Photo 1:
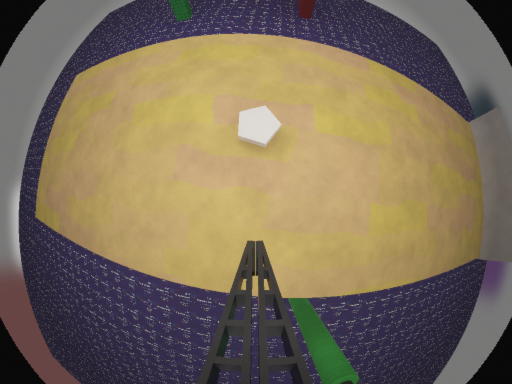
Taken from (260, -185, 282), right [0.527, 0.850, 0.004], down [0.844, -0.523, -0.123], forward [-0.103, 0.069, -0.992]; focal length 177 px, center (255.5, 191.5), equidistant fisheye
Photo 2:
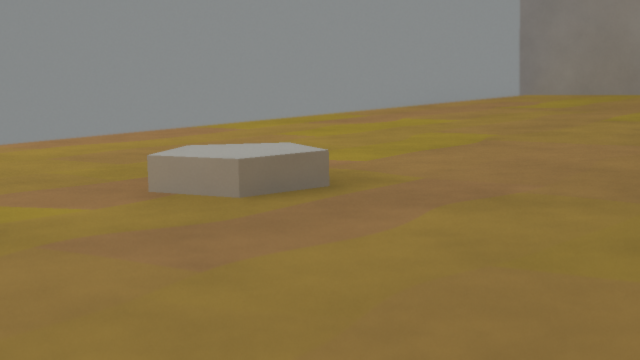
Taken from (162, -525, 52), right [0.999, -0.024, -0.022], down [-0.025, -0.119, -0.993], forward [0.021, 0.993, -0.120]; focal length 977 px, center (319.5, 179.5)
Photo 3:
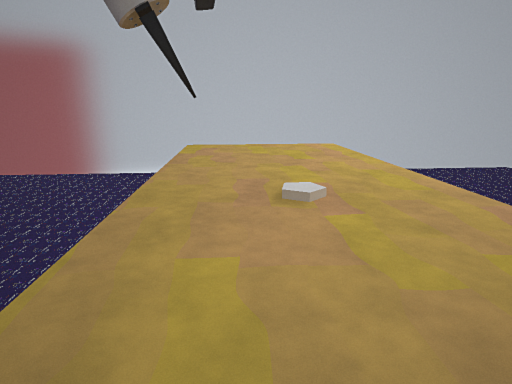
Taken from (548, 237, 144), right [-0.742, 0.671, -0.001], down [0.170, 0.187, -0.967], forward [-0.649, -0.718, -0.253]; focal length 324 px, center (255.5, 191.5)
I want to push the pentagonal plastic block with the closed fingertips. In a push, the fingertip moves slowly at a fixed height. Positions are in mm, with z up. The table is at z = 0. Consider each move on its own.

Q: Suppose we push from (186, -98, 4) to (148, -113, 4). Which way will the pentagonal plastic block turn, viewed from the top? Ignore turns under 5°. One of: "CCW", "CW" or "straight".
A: CW

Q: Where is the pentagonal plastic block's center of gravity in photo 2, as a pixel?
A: (239, 167)

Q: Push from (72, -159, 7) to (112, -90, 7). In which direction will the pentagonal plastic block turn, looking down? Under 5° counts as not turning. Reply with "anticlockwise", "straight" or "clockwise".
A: clockwise

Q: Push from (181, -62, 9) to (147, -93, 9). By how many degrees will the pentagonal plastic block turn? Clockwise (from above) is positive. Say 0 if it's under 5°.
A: 0

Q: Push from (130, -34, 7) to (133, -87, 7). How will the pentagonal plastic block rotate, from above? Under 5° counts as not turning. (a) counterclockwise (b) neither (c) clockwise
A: b

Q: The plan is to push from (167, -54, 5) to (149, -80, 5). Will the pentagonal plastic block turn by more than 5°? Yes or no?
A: No
